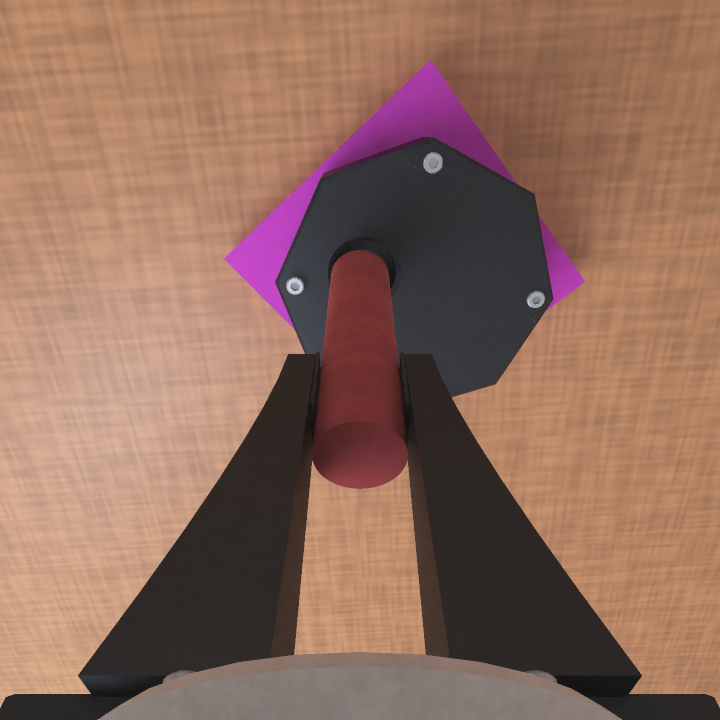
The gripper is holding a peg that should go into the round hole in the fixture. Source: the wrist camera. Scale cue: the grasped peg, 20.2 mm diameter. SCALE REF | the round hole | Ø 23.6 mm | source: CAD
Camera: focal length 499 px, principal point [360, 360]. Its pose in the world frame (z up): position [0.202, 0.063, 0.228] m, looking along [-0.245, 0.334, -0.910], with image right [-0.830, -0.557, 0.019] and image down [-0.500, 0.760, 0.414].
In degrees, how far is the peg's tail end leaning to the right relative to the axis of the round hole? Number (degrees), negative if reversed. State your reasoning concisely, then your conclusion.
Tip at [359, 277]
50 mm back along its center line: [359, 359]
If it were straight, that would be at [363, 328]
The difference has a component of 3.6 px to the left
At about 3.79 px/mm, that's 3.6 / 3.79 = 0.9 mm
Its tail end leans asin(0.9 / 50) = 1° that way, so its tip points to the right
=> -1
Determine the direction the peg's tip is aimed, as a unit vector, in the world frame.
[0.09, -0.17, -0.98]
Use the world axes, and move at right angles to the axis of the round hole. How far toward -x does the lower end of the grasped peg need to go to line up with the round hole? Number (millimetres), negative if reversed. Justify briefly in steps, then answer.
Move to the right ≈ 1.8 mm, along [-0.83, -0.56, 0.00]
Move toward the bottom of the picture ≈ 1.0 mm, along [-0.56, 0.83, 0.00]
x: 1.8 × -0.83 + 1.0 × -0.56 = -2.1 mm
=> 2.1
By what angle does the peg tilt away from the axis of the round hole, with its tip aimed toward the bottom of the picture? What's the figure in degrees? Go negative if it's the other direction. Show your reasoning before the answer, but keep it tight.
Tip at [359, 277]
50 mm back along its center line: [359, 359]
If it were straight, that would be at [363, 328]
The difference has a component of 32.9 px toward the bottom of the picture
At about 3.5 px/mm, that's 32.9 / 3.5 = 9.4 mm
Its tail end leans asin(9.4 / 50) = 11° that way, so its tip points toward the top of the picture
=> -11
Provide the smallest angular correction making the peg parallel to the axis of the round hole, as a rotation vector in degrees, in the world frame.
[10, 5, 0]
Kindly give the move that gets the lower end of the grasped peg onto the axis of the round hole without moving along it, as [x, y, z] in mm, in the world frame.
[-2.1, -0.2, 0.0]
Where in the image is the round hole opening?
[364, 273]
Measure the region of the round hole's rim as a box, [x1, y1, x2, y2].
[332, 241, 396, 304]
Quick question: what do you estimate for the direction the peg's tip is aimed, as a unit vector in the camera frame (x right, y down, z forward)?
[0.00, -0.58, 0.82]
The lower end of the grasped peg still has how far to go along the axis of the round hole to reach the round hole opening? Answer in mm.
Unclear when looking along the axis: roughly 0 to 18 mm. A side view would settle it.
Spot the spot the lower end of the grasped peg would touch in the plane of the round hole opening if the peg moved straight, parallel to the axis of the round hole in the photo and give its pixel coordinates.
[359, 271]
